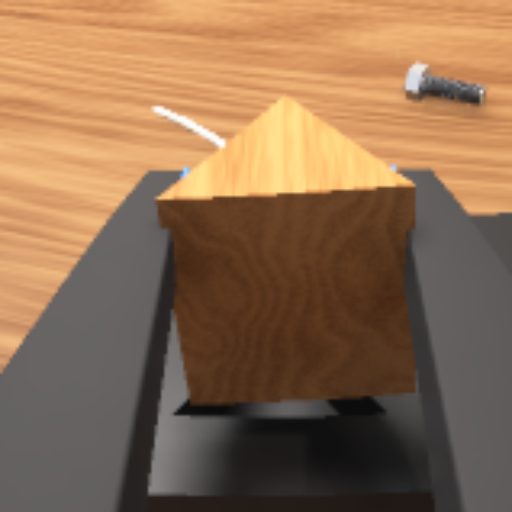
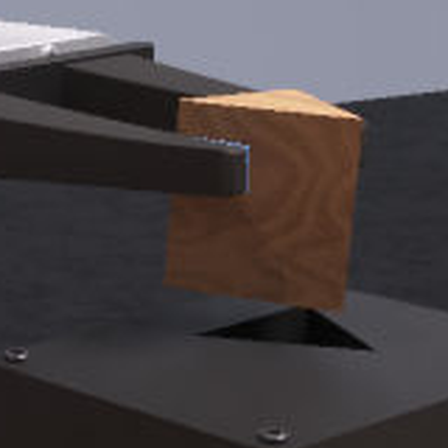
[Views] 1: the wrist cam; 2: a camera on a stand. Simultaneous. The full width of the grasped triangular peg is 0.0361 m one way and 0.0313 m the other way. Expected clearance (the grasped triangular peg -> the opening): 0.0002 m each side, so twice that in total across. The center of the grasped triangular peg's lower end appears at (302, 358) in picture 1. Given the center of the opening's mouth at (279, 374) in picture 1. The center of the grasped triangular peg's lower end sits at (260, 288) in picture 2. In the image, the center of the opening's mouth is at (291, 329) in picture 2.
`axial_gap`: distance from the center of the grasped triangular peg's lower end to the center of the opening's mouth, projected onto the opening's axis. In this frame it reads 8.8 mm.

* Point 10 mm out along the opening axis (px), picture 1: (279, 334)
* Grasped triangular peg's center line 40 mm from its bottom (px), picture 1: (285, 158)
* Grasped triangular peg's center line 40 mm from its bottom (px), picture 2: (278, 104)
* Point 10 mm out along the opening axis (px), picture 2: (291, 284)
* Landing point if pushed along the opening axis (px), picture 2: (260, 328)
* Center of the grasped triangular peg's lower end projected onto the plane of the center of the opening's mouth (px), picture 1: (301, 393)

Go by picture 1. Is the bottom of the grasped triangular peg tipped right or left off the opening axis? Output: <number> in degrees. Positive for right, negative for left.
4

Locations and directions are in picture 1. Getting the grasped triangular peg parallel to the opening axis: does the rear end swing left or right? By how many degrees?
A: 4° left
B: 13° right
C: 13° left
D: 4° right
D

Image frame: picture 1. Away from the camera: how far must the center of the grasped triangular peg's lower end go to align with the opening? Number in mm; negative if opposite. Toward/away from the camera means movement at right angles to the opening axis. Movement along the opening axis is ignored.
4.9

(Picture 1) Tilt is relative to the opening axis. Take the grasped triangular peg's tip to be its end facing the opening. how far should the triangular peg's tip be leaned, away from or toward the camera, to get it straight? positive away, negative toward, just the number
+3°

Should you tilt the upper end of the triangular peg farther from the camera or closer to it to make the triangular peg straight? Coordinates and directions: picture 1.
closer

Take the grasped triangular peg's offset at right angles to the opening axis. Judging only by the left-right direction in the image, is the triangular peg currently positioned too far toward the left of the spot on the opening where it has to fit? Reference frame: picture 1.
No

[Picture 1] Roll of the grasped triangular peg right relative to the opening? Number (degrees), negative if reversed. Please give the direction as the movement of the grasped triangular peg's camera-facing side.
-1
